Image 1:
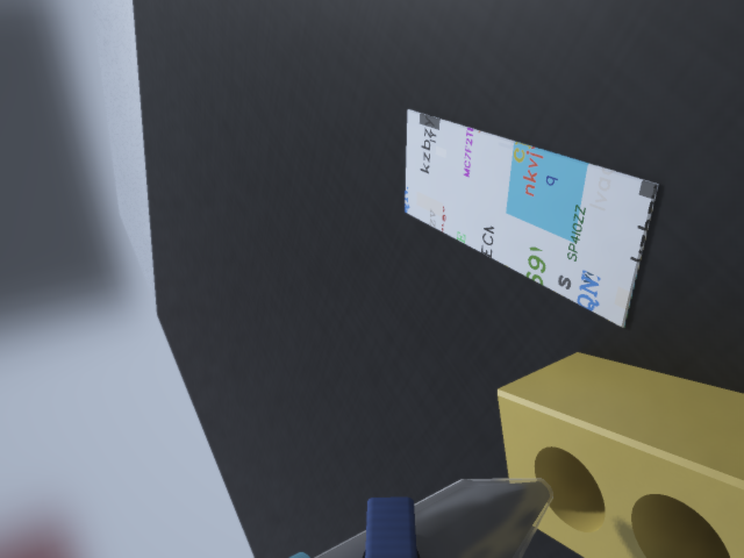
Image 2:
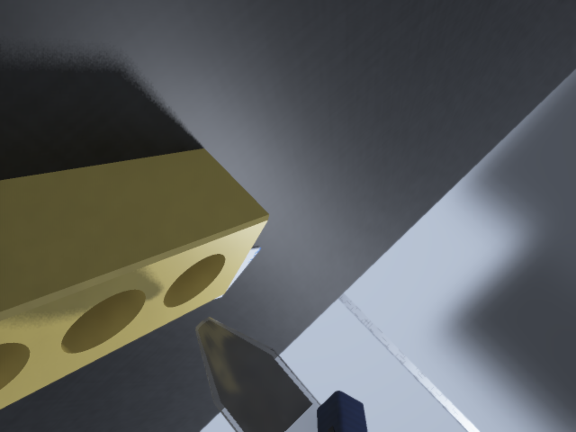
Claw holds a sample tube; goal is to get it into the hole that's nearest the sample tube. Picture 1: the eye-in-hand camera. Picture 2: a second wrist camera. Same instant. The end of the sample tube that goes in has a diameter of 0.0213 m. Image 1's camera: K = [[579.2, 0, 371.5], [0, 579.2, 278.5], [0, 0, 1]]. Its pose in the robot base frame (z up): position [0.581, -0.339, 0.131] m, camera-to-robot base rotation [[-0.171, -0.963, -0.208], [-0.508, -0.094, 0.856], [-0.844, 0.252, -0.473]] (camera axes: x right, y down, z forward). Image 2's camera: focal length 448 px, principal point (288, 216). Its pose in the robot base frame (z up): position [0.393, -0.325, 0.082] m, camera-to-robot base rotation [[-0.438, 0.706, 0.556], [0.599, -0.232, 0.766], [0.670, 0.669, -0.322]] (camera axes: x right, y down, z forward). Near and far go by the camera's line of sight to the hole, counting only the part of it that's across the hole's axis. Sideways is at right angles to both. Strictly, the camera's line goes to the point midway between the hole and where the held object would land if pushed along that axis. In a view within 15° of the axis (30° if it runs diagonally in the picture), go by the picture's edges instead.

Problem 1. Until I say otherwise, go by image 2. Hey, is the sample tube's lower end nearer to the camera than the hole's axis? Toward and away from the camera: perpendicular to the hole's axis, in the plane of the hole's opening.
No

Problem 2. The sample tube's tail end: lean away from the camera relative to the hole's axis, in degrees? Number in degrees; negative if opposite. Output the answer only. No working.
0.2
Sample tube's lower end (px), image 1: (544, 489)
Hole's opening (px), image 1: (567, 489)
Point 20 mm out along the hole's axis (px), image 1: (509, 525)
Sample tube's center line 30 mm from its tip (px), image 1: (444, 549)
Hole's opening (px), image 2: (195, 280)
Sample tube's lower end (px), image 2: (202, 323)
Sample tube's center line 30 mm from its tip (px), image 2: (270, 407)
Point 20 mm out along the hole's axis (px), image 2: (238, 332)
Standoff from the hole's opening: 10.4 mm
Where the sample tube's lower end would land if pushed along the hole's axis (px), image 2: (181, 297)
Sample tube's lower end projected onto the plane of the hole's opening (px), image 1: (574, 471)

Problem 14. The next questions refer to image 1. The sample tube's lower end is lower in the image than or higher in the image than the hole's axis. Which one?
Higher

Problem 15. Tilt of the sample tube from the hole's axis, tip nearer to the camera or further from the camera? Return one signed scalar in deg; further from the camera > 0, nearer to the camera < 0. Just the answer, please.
0.2
